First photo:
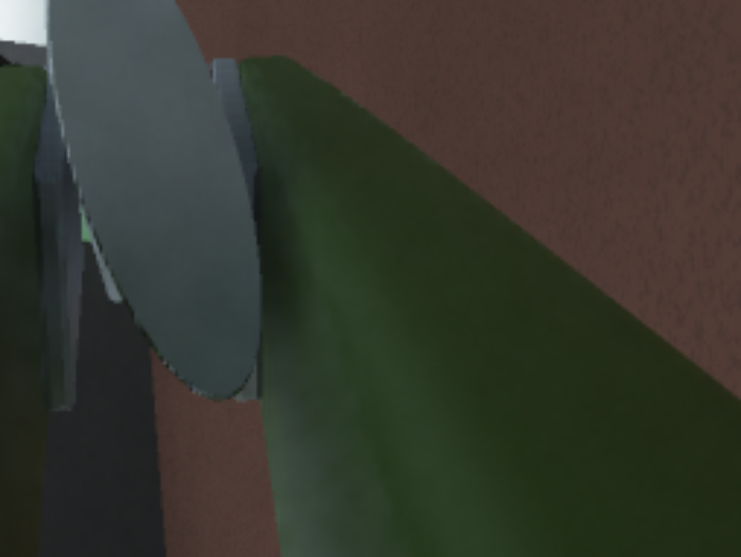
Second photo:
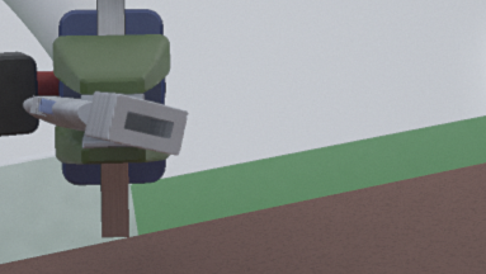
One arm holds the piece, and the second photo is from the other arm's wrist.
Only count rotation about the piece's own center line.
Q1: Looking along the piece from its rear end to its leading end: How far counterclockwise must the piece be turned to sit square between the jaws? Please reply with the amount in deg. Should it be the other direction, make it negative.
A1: -16
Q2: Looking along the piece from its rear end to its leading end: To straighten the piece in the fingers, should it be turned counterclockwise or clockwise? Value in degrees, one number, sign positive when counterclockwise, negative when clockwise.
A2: -16
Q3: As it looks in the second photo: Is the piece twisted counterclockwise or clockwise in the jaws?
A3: Clockwise
